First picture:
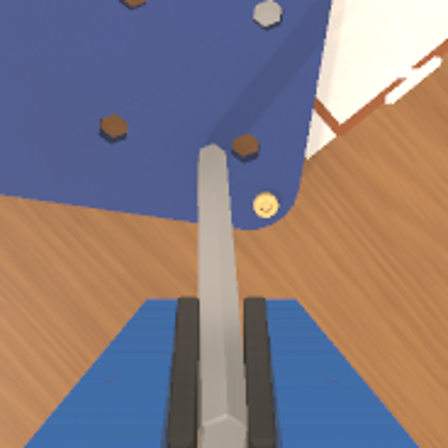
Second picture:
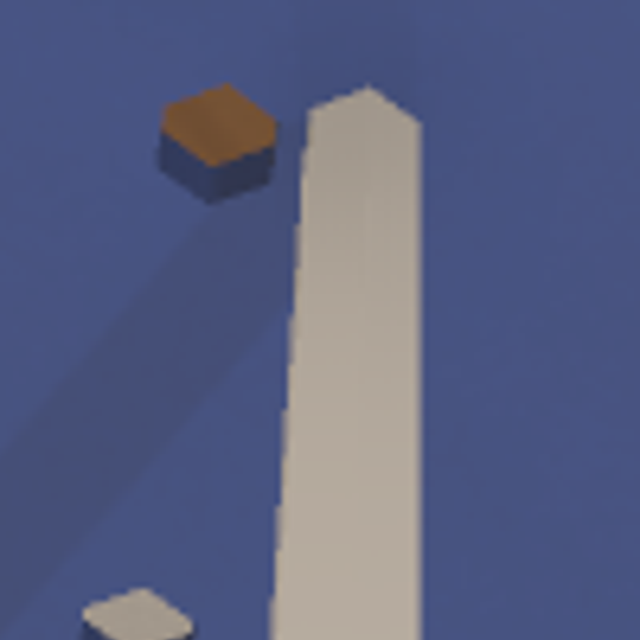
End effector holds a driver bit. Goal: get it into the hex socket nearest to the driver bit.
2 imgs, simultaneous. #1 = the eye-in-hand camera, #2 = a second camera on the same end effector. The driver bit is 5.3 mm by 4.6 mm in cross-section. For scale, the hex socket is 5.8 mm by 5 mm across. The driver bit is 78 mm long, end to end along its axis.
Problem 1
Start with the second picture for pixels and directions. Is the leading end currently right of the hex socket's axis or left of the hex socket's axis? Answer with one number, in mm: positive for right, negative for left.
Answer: 6.1
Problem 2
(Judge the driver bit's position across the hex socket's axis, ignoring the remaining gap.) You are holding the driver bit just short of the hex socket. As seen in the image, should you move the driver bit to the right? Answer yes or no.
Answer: No
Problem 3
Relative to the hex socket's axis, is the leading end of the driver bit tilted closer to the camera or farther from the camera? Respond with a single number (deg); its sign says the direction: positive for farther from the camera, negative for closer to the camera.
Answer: 0
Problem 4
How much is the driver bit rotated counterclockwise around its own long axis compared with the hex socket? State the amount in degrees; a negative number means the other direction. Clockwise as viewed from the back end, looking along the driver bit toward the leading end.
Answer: 1
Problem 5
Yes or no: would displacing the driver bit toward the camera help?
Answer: No
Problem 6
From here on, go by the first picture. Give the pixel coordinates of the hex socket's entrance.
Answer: (246, 148)
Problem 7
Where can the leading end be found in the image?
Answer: (211, 157)
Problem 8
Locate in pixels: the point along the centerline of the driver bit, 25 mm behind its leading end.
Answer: (214, 214)
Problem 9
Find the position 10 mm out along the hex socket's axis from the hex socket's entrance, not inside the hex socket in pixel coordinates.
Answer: (248, 168)
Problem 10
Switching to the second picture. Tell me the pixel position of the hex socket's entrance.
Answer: (217, 144)
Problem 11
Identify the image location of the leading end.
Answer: (361, 141)
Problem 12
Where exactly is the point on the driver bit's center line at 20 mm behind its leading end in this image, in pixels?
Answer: (353, 371)
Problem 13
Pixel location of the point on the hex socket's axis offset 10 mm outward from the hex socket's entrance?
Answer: (208, 252)
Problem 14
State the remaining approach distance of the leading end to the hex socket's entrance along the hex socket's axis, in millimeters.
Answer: 1.7 mm
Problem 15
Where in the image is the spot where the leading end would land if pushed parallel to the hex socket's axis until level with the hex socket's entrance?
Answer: (361, 125)
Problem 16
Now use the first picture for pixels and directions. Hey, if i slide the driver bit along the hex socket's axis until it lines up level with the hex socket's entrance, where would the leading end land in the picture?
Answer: (211, 153)
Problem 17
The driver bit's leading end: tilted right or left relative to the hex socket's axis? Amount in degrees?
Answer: 1° left
